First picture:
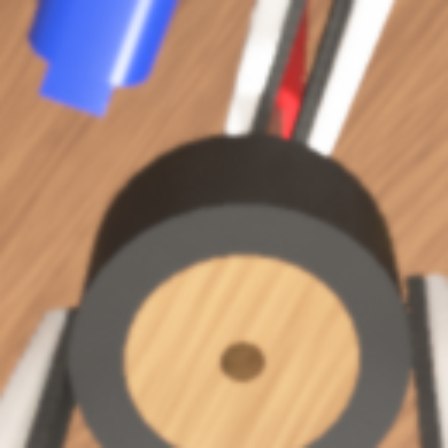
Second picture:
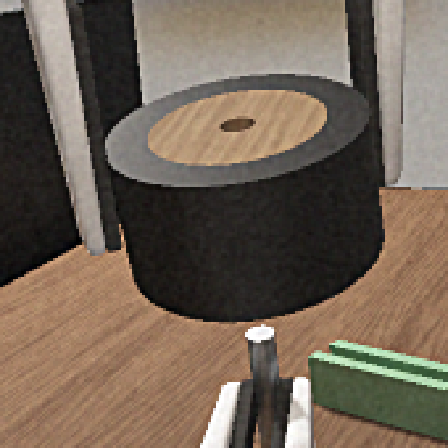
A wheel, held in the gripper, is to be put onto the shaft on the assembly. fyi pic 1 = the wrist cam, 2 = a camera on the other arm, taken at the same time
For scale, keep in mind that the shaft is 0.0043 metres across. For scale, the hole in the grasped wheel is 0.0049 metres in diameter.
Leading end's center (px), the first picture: [243, 270]
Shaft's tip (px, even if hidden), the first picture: [260, 216]
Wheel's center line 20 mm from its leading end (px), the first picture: [242, 358]
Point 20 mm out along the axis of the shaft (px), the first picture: [251, 300]
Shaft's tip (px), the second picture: [260, 333]
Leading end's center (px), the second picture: [259, 252]
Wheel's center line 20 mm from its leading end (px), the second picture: [238, 128]
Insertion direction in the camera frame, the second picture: [0.08, 0.93, 0.36]
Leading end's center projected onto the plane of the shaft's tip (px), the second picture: [269, 330]
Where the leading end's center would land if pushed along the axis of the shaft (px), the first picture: [249, 217]

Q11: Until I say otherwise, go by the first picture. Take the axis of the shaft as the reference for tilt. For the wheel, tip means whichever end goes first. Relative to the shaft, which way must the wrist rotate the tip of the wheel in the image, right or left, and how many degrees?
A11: Right, 2.8 degrees

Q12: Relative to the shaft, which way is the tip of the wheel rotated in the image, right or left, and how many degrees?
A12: Left, 2.8 degrees

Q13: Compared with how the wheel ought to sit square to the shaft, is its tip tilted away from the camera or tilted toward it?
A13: Away from the camera

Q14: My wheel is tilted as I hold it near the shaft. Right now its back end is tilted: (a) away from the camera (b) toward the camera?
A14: b

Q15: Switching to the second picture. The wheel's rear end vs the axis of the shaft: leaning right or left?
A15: Left

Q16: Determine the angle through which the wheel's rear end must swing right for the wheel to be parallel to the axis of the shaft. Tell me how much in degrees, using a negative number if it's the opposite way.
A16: 2.7
